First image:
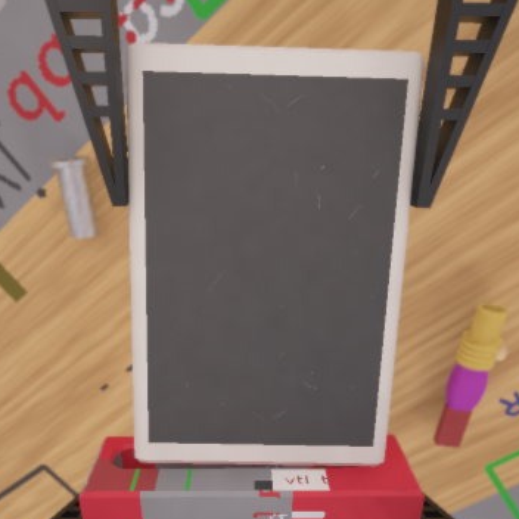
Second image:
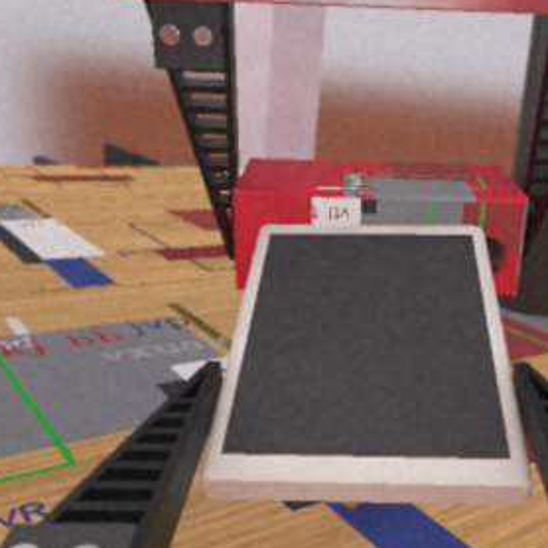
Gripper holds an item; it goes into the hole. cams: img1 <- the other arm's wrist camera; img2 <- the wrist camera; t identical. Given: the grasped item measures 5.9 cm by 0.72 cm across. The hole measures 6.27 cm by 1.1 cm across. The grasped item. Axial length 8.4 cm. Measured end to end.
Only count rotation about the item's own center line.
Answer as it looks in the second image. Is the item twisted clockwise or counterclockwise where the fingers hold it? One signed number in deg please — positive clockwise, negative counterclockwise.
-0.1
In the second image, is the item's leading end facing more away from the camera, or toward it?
away
